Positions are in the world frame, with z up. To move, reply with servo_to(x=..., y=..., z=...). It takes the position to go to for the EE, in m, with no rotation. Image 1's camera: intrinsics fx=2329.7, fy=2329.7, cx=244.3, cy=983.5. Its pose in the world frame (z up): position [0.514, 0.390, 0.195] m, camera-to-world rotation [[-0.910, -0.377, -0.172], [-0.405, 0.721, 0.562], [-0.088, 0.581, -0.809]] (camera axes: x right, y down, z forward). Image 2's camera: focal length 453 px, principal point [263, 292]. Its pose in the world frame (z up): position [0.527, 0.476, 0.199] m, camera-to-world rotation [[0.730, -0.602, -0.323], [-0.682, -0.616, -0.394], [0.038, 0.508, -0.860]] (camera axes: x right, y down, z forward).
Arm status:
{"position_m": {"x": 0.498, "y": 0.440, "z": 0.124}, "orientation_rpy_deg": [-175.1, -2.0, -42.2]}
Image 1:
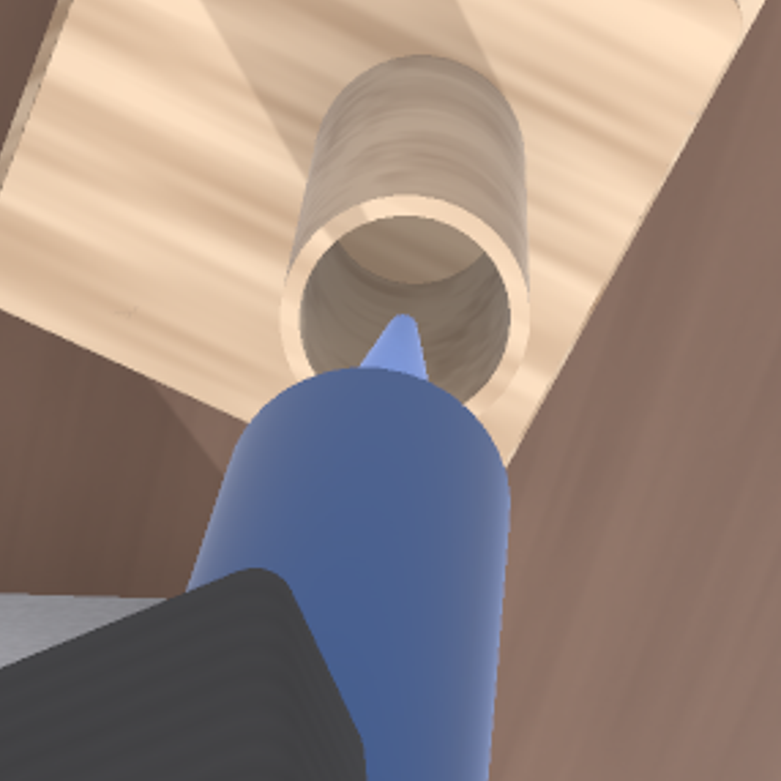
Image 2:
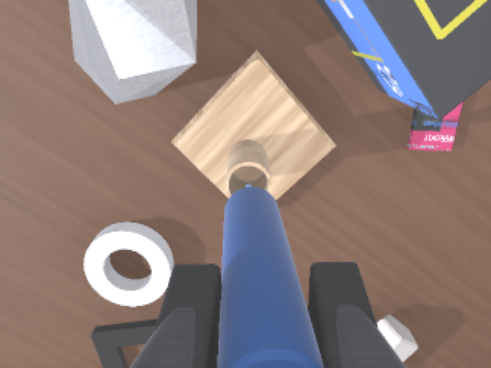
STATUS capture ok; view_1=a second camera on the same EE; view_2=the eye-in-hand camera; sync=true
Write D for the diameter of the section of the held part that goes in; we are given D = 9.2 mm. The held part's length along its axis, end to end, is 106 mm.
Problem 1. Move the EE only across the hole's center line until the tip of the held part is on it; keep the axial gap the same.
servo_to(x=0.498, y=0.440, z=0.124)

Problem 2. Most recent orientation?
[-175.1, -2.0, -42.2]
